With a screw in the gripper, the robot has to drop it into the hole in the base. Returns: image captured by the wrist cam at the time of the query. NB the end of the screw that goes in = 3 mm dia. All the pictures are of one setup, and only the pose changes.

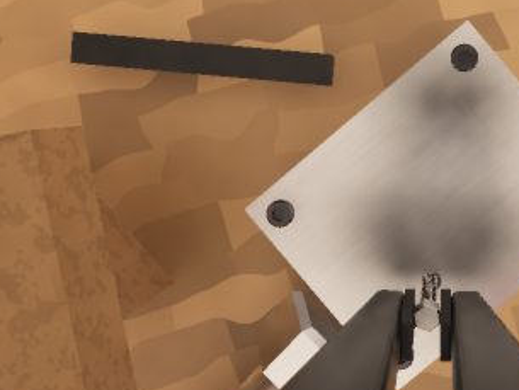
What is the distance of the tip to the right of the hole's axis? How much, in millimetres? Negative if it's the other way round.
-1

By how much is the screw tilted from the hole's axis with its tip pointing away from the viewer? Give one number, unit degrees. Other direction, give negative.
-6
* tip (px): (429,278)
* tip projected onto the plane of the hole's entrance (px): (430,276)
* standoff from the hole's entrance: 1 mm

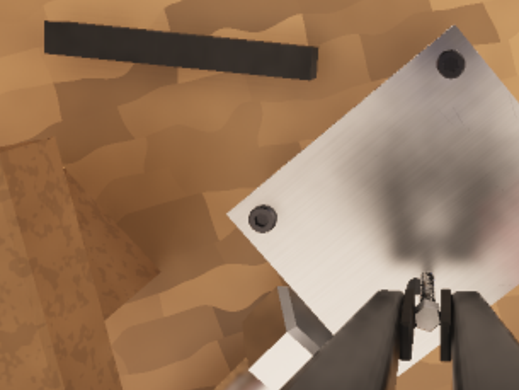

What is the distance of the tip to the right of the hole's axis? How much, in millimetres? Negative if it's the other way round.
2

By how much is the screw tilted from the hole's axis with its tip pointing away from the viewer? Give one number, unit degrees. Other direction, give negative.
-1
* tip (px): (427,278)
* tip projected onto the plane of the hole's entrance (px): (427,275)
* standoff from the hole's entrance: 1 mm

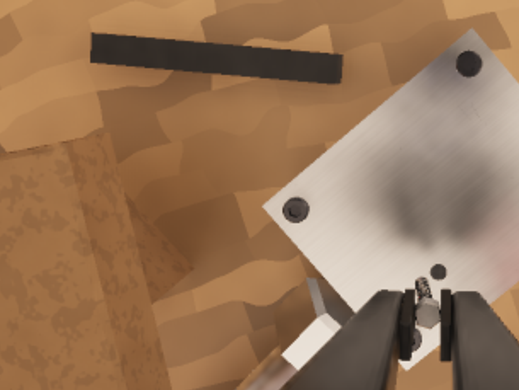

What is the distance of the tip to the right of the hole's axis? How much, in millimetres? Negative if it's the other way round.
-3

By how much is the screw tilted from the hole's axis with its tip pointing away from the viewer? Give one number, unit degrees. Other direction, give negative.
2
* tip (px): (421,283)
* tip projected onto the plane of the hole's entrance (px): (423,265)
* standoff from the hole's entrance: 11 mm

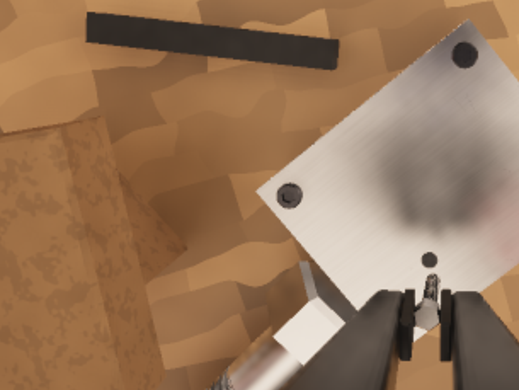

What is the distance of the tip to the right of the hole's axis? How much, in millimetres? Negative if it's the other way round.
1

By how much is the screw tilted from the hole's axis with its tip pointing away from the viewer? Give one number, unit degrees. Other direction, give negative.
1
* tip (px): (433,279)
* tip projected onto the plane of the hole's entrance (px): (434,257)
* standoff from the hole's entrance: 13 mm
